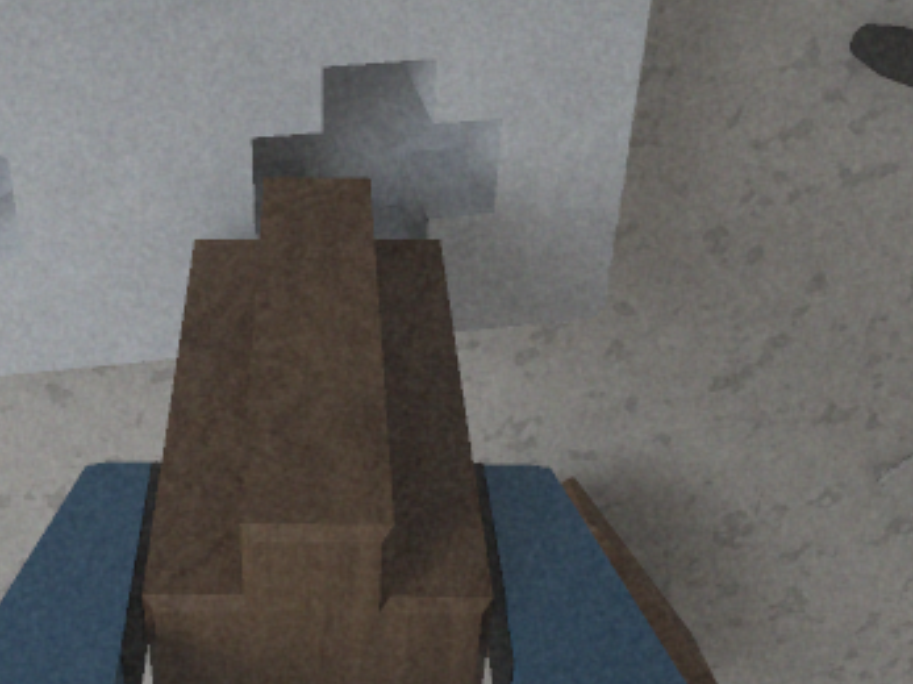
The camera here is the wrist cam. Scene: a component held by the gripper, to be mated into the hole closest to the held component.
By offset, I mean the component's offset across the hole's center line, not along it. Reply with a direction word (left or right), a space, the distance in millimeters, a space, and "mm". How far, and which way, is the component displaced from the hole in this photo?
left 13.4 mm

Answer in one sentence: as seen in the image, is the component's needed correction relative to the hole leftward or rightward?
Its needed correction is rightward.

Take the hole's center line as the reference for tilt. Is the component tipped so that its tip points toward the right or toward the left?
Its tip points toward the right.

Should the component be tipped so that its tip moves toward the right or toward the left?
Its tip should move toward the left.

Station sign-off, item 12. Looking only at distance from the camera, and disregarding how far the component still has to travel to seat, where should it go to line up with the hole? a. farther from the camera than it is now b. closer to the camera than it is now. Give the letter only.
b
